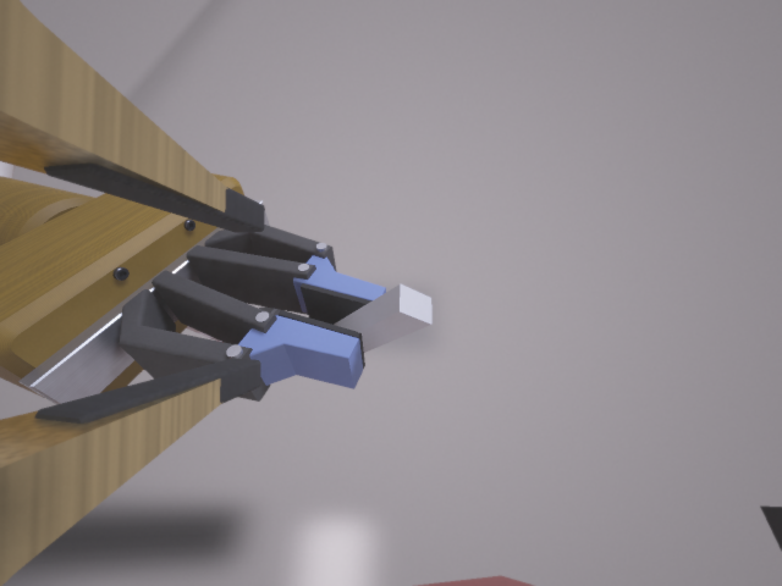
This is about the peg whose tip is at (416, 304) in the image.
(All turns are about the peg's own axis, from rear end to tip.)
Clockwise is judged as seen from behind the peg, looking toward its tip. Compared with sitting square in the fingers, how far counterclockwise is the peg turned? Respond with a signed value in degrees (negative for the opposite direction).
-22
